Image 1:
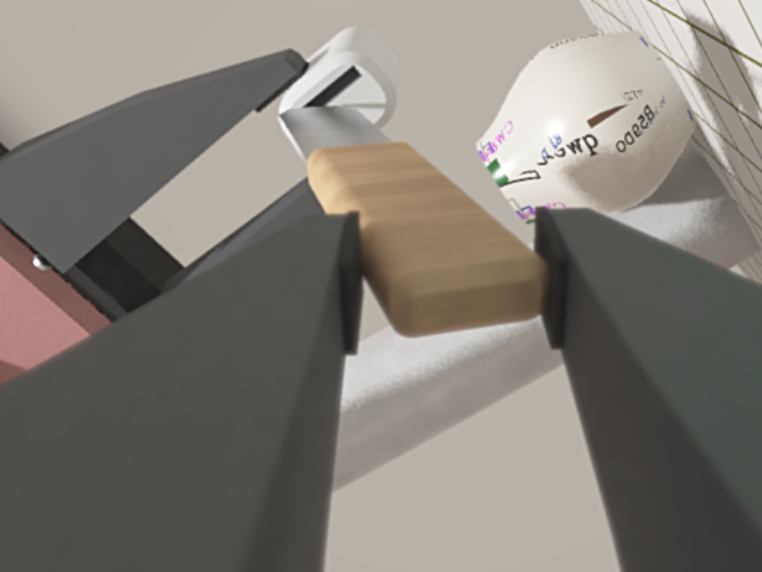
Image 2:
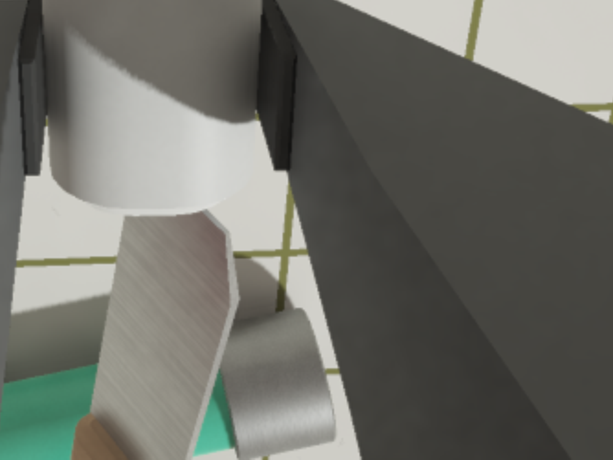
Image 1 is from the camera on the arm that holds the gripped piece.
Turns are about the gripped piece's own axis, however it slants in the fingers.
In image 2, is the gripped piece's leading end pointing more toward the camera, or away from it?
toward
